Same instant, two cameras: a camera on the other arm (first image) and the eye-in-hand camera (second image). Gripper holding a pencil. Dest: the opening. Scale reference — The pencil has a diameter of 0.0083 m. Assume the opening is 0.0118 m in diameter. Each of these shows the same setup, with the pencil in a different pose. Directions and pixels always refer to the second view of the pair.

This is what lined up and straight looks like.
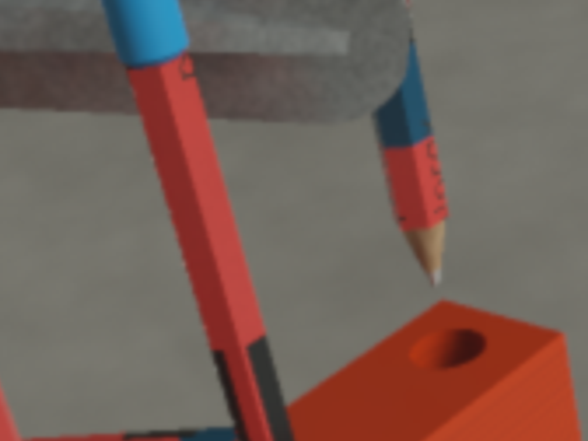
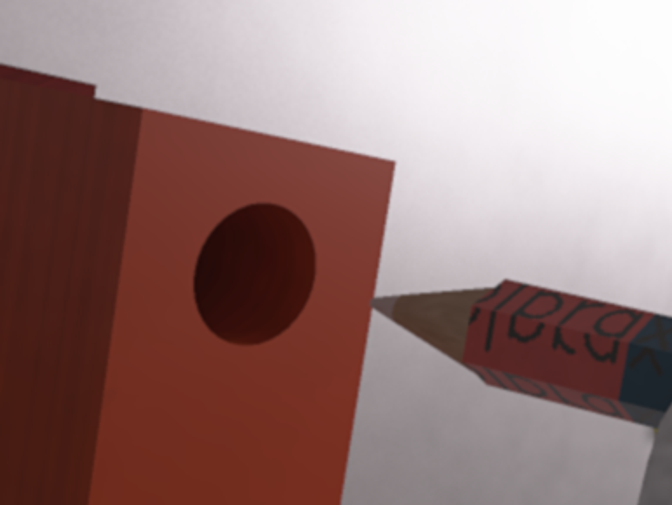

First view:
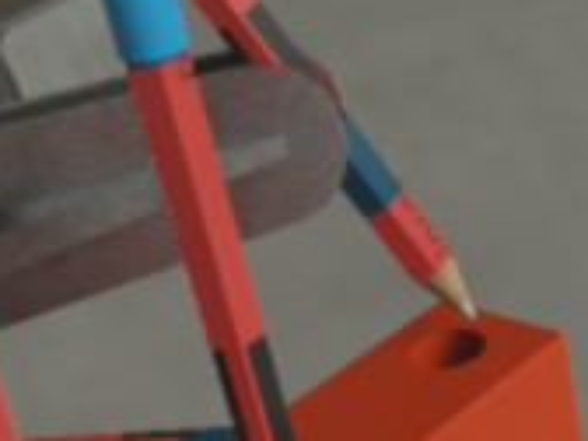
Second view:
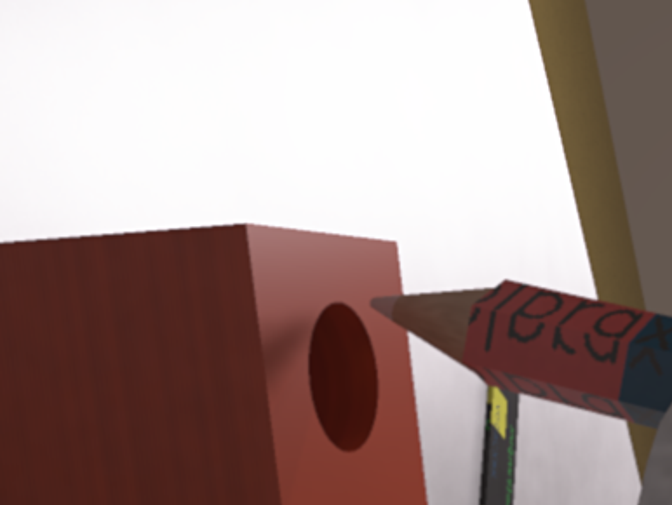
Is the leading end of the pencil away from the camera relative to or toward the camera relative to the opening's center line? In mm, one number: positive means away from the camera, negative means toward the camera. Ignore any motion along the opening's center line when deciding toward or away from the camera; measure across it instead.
0.4
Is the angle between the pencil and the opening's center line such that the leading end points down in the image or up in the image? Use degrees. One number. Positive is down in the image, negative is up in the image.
-17
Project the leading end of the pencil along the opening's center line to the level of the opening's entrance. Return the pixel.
(340, 305)

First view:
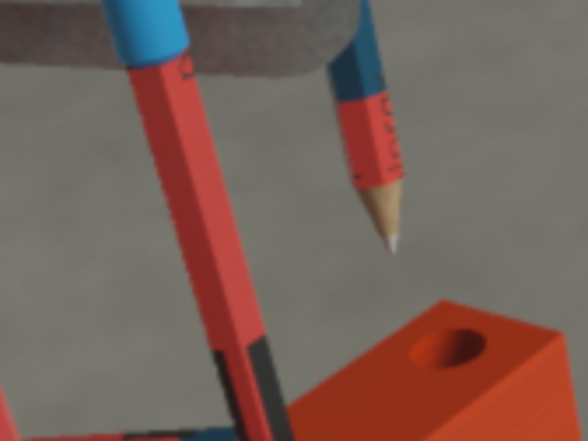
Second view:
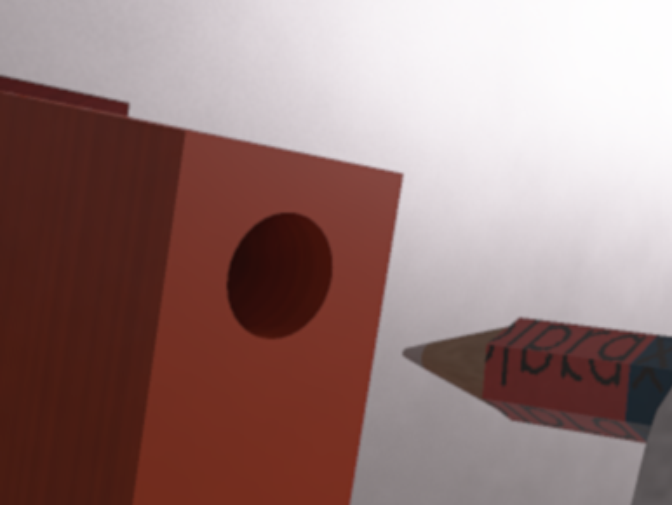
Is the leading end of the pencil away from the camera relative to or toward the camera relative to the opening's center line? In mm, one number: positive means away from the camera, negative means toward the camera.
-3.6
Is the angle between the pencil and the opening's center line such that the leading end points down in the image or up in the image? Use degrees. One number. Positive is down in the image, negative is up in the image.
5
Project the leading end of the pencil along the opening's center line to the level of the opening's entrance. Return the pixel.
(238, 310)
